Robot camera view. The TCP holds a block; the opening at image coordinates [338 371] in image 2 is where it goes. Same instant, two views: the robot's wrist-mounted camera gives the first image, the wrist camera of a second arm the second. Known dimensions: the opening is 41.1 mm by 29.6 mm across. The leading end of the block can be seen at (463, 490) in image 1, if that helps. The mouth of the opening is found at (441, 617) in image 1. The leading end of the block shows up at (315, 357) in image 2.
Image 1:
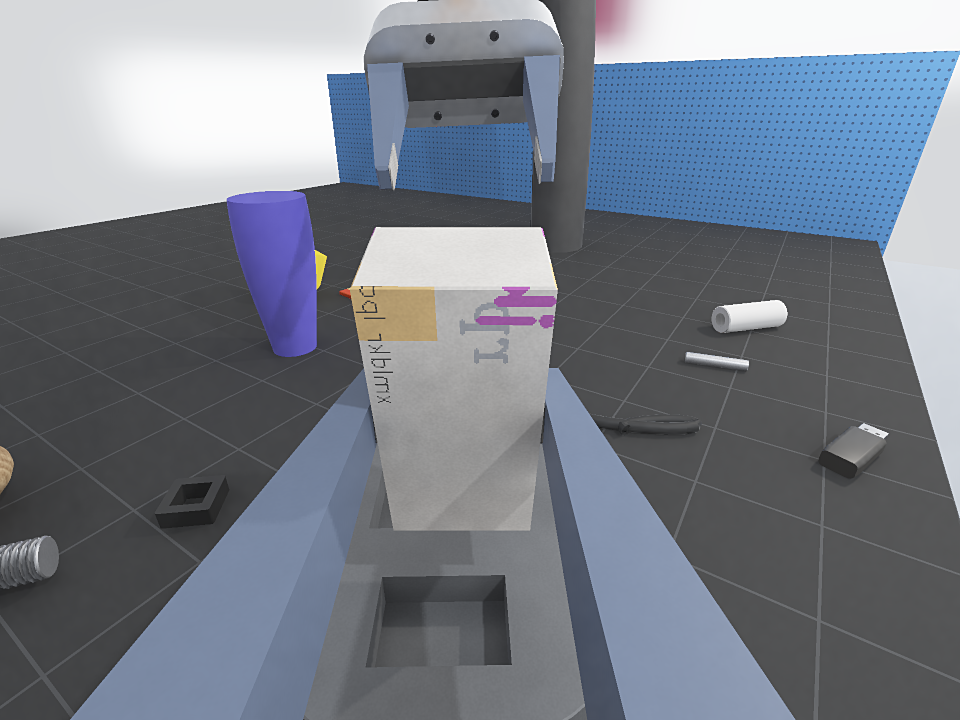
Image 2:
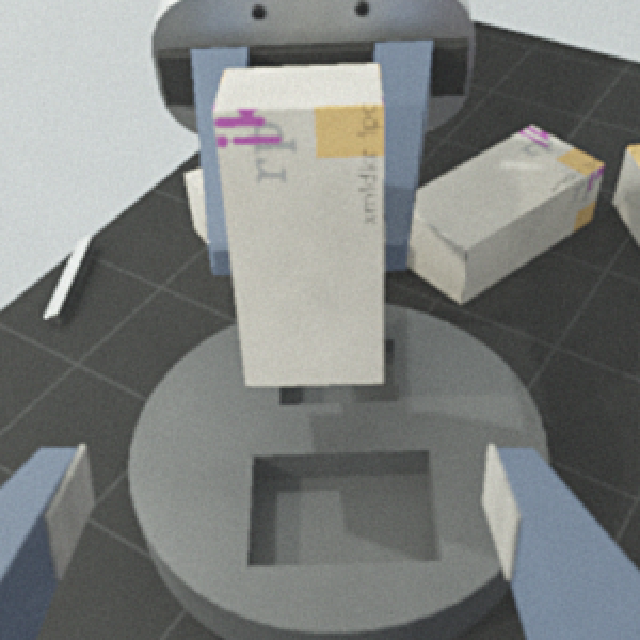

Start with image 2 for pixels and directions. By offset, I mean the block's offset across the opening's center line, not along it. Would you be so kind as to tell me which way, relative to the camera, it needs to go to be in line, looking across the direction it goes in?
Away from the camera

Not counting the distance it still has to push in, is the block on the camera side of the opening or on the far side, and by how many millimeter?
On the camera side, 22.0 mm.

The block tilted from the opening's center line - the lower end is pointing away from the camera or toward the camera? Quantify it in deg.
Toward, 10.6°

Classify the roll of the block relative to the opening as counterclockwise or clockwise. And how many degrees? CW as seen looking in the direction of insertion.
Clockwise, 1.0°

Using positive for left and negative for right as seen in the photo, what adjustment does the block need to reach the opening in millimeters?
-7.4 mm

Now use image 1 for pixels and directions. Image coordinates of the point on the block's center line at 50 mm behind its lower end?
(459, 370)

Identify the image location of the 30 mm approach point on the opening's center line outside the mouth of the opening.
(437, 547)

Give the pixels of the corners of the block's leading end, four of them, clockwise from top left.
(406, 456), (521, 457), (528, 530), (395, 529)

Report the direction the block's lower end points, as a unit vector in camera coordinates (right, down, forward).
[0.00, 0.79, 0.61]

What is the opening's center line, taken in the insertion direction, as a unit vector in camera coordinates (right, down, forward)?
[0.00, 0.89, 0.46]

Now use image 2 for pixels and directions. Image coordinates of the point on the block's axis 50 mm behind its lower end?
(306, 207)

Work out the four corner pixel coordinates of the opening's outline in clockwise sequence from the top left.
(280, 343), (394, 339), (399, 401), (279, 405)

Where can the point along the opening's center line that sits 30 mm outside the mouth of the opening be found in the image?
(336, 308)

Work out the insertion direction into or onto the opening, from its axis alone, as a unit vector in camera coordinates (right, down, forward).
[0.04, 0.63, 0.77]

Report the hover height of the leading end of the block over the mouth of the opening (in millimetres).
30.4 mm

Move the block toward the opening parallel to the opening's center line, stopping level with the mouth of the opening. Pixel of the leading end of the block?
(319, 420)

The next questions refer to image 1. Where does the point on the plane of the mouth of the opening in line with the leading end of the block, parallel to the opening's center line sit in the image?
(464, 557)

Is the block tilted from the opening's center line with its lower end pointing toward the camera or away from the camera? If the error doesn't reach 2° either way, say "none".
Away

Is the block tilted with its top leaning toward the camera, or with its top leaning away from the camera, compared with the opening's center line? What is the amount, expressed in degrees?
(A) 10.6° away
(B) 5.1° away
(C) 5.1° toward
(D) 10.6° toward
D

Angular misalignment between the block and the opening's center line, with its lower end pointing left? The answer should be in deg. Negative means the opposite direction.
-0.7
